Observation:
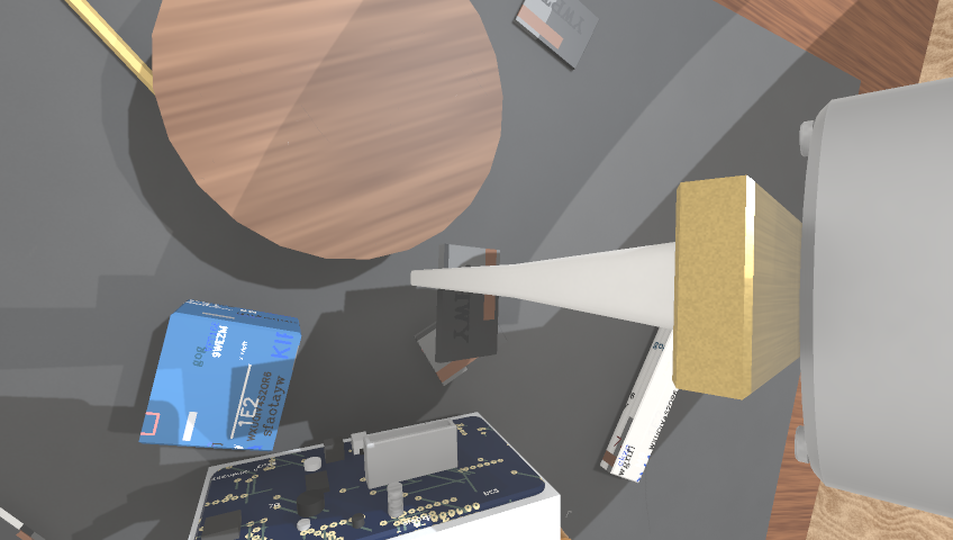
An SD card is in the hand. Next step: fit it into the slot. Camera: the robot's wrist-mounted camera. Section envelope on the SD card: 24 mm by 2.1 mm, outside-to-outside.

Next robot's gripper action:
Swing the SD card's tail end 4 deg left and 8 deg toward the camera, pivoting on its leading end. Turn it 26 deg clockwise, as seen from its tail end. Move the SD card 17.7 mm left and 8.4 mm away from the camera. Then slide it straight in.
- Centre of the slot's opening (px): [410, 430]
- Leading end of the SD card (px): [467, 358]
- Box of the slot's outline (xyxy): [368, 420, 451, 441]
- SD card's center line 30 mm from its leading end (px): [471, 254]
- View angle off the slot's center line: 64 deg
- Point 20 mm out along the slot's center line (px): [408, 368]
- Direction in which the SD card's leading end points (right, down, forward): [-0.03, 1.00, -0.02]
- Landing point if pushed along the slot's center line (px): [470, 439]
